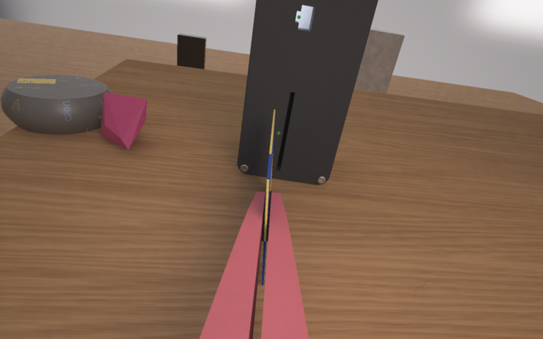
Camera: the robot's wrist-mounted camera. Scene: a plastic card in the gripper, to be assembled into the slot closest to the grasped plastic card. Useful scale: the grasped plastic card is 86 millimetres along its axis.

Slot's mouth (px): [285, 133]
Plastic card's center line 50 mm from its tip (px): [268, 191]
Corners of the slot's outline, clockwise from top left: [290, 91], [295, 92], [280, 171], [276, 170]
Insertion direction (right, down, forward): [0.04, -0.46, 0.88]
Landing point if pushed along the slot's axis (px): [272, 143]
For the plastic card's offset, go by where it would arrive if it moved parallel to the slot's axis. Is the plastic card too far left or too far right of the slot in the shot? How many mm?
Left, 8 mm
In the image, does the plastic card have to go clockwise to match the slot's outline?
Yes.
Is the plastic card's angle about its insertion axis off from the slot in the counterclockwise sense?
Yes.
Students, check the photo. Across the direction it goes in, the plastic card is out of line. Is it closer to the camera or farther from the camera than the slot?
Farther
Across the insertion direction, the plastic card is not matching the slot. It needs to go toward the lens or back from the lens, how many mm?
Toward the lens, 7 mm.
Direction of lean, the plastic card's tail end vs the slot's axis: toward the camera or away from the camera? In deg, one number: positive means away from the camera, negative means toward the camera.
0
